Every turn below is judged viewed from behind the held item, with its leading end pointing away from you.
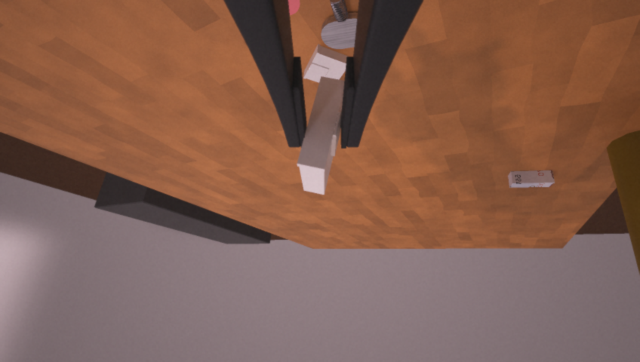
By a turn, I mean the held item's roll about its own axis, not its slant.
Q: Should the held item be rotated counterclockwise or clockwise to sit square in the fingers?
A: counterclockwise
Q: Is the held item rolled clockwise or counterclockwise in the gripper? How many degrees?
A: clockwise, 12.7°
